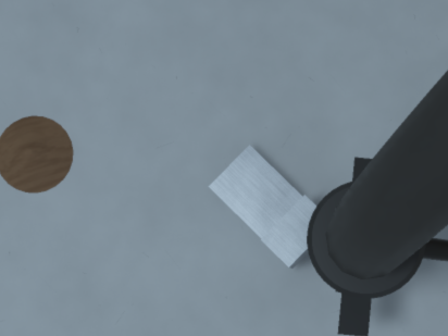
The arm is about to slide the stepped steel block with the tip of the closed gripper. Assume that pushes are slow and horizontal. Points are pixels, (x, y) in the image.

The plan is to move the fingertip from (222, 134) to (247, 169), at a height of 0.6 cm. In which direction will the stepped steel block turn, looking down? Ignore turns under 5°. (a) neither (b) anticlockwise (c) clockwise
a
